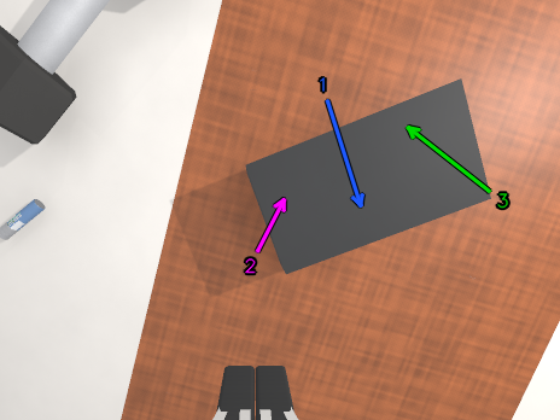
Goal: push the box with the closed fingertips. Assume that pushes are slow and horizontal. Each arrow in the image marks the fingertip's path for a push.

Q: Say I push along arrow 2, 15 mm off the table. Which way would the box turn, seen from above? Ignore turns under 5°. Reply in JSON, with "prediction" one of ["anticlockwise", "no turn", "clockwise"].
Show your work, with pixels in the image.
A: The push goes from (257, 251) to (283, 199).
In the image, it goes mostly up.
The center of mass is at (357, 184). Projected to the push's height, it's at (353, 185).
The push's line passes left of the center of mass.
Pushing up, left of the center of mass, turns it clockwise.
Answer: {"prediction": "clockwise"}
